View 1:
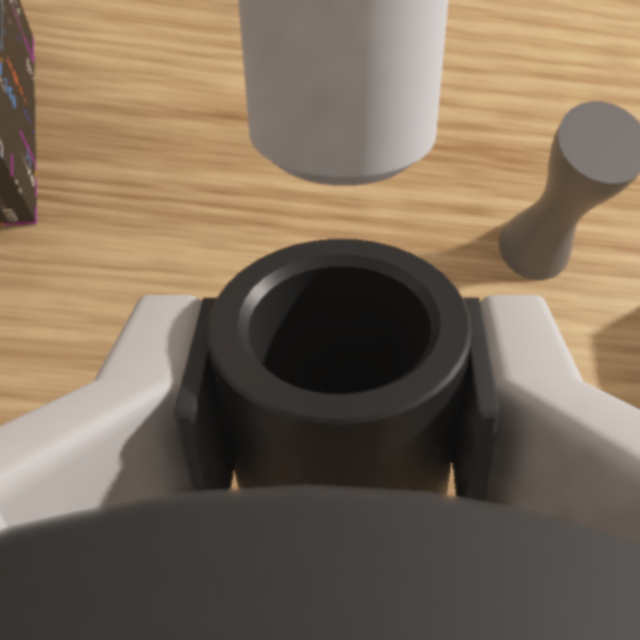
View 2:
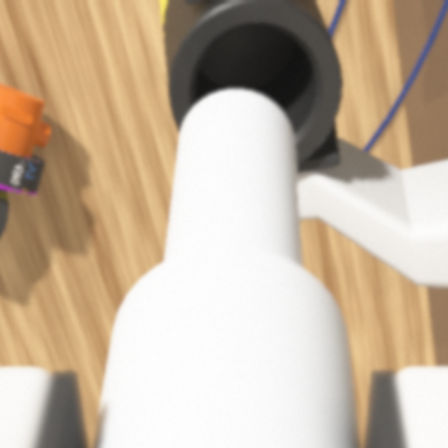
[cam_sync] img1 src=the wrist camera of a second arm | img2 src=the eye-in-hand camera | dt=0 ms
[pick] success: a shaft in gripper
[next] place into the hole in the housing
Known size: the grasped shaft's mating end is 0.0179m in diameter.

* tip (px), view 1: (342, 150)
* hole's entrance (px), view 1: (339, 318)
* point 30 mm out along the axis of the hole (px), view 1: (332, 51)
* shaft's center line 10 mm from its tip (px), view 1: (342, 44)
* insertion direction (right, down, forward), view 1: [-0.01, 0.64, 0.77]
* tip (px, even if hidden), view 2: (237, 143)
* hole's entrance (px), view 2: (256, 93)
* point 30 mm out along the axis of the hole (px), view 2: (276, 174)
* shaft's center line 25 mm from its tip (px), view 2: (235, 222)
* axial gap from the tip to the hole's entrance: 18.0 mm
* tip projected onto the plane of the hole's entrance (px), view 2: (228, 96)
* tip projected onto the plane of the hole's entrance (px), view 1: (345, 290)
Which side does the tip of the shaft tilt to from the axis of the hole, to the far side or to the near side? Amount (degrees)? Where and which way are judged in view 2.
far side, 1°
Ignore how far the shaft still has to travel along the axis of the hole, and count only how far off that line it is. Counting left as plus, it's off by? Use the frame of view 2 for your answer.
4.7 mm
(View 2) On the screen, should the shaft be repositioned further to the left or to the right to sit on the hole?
It should be repositioned further to the right.
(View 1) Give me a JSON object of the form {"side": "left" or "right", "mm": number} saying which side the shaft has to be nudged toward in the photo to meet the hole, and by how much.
{"side": "left", "mm": 0.7}
